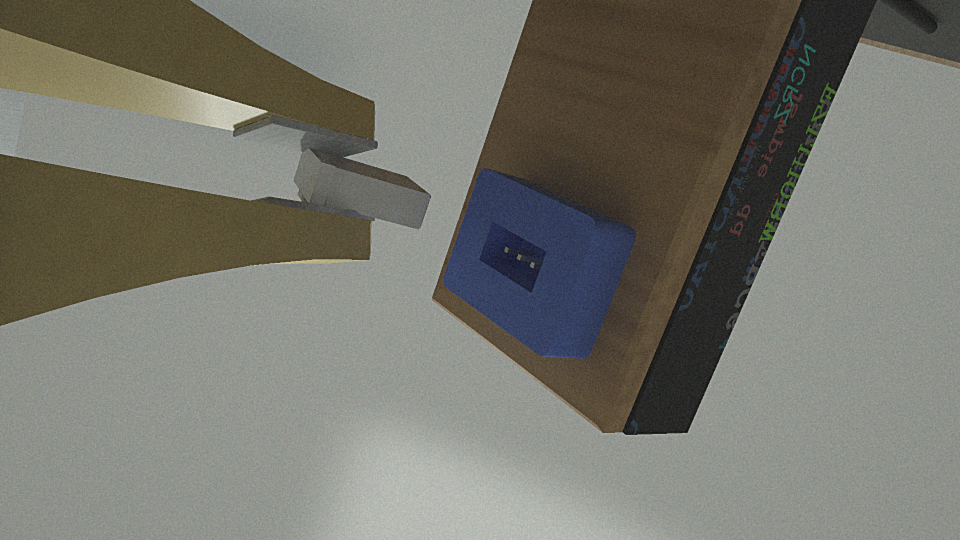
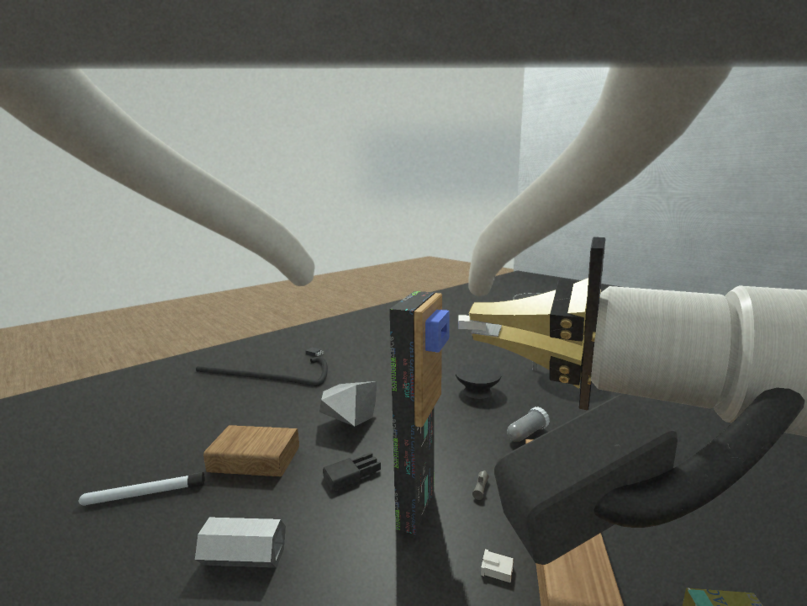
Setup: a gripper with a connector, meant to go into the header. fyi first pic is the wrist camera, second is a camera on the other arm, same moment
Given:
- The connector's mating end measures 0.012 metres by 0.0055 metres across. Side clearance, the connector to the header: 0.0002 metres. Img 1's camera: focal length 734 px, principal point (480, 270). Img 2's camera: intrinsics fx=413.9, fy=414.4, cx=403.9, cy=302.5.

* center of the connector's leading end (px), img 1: (414, 202)
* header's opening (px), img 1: (511, 255)
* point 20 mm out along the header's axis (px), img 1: (388, 233)
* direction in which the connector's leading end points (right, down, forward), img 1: [0.86, 0.21, 0.46]
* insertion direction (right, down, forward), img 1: [0.76, 0.12, 0.64]
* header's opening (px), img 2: (444, 330)
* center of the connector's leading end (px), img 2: (458, 321)
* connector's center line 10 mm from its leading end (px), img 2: (473, 322)
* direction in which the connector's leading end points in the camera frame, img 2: [-0.99, -0.03, 0.13]
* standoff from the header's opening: 4 mm
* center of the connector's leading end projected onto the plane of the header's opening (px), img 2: (452, 321)
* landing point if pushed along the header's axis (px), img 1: (434, 206)
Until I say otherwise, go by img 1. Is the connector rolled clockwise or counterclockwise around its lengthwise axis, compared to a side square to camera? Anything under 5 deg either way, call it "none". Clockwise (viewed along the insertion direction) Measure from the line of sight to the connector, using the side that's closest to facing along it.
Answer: clockwise
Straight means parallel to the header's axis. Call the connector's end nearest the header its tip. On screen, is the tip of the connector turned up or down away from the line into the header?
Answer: down
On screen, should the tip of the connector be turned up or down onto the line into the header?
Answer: up
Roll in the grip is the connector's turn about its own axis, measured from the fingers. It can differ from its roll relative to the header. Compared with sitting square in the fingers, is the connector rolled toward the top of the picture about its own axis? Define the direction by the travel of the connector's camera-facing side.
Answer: no
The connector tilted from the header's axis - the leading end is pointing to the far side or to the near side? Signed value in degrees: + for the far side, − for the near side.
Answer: -12
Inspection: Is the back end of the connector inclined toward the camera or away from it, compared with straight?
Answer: The back end is inclined 12° away from the camera.
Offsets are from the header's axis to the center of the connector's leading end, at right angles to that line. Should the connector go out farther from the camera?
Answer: No
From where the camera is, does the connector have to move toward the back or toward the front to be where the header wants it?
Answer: front
